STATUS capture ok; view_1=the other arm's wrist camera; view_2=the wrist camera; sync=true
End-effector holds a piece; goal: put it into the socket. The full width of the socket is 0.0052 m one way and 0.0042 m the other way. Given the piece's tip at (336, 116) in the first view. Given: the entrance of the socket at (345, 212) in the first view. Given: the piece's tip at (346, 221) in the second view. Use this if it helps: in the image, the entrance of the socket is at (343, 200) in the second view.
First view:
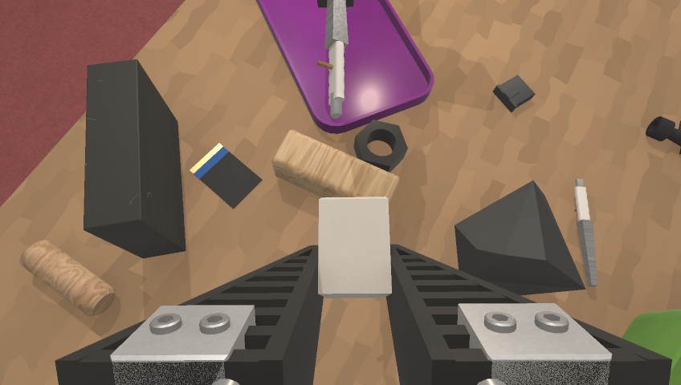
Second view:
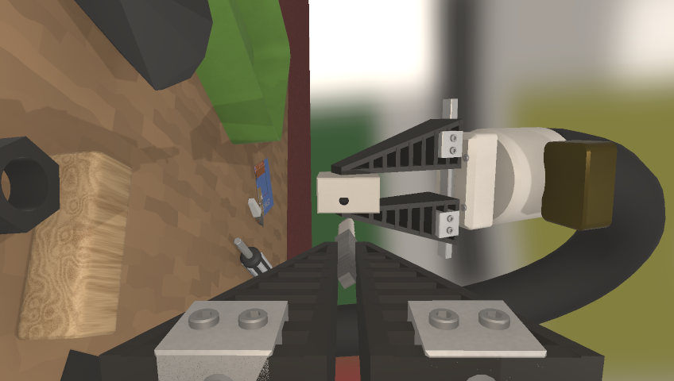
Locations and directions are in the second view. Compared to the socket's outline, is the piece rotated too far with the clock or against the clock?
against
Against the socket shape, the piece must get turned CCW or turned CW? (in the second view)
CW
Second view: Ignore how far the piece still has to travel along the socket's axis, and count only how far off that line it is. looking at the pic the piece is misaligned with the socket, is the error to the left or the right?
to the right
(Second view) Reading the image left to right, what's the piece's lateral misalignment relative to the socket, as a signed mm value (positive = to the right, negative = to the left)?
+1.2 mm
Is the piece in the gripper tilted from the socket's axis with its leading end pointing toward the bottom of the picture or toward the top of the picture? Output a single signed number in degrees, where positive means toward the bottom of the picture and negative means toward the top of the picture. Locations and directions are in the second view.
0
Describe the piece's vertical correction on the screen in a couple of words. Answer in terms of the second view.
Move it up
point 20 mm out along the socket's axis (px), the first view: (344, 159)
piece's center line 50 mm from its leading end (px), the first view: (336, 4)
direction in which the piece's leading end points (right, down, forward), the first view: [0.01, 0.96, -0.28]
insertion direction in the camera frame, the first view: [0.01, 0.96, -0.28]
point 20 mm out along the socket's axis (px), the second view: (343, 208)
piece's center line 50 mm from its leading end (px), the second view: (346, 255)
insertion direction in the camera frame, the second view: [0.02, -0.17, 0.98]
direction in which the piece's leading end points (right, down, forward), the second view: [0.02, -0.17, 0.98]
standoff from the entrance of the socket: 36.8 mm
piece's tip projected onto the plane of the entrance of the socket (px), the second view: (345, 205)
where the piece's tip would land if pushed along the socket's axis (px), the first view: (336, 211)
